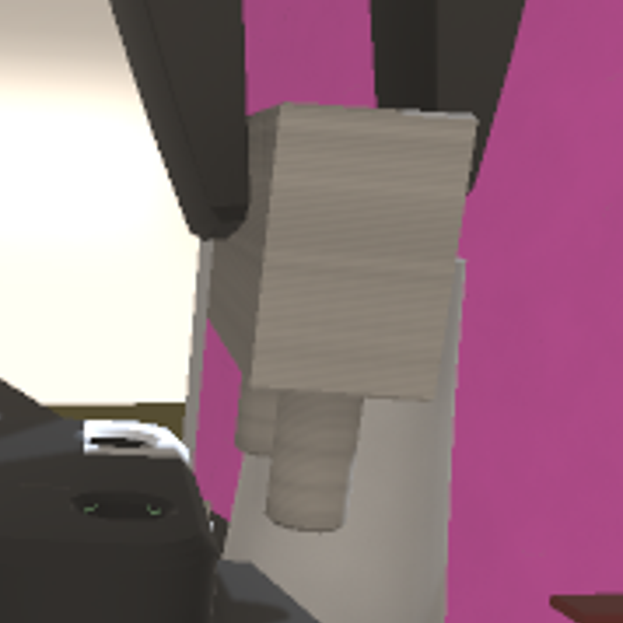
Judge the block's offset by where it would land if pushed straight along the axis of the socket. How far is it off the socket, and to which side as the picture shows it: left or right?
18.1 mm to the right
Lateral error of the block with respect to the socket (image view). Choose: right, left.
Right
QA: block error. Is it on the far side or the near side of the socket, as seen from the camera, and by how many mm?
Near side, 3.0 mm
